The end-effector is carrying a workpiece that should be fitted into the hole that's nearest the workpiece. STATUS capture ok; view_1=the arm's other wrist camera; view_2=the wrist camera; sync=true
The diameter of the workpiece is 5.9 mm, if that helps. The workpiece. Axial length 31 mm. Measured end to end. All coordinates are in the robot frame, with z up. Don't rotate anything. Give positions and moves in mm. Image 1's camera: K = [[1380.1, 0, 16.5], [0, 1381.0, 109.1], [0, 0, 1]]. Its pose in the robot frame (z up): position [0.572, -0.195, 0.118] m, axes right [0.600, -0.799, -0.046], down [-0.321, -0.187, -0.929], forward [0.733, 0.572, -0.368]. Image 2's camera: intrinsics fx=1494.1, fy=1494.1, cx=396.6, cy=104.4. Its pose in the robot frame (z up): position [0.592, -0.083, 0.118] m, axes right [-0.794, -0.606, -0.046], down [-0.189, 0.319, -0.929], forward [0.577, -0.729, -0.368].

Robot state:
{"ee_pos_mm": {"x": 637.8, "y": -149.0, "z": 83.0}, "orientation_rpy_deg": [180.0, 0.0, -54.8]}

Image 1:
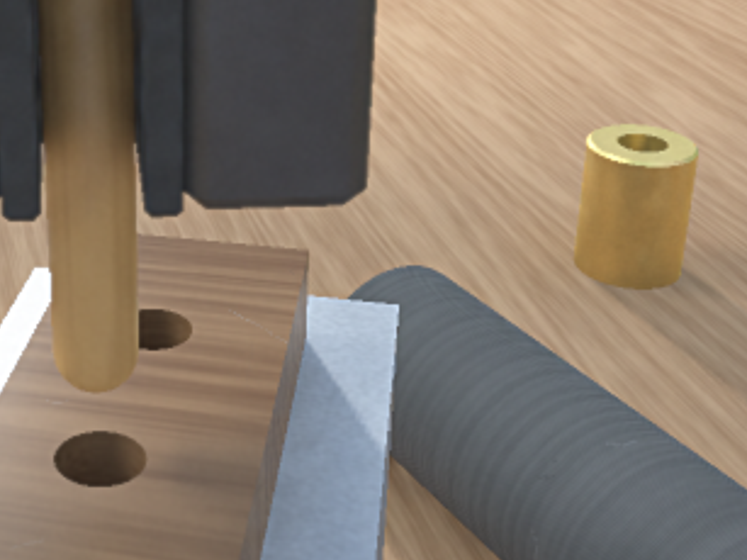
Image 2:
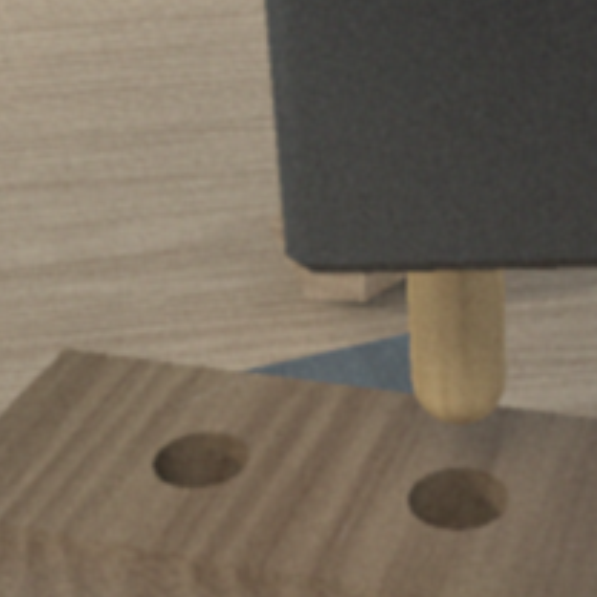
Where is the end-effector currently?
{"x": 637.8, "y": -149.0, "z": 83.0}
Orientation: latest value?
[180.0, 0.0, -54.8]
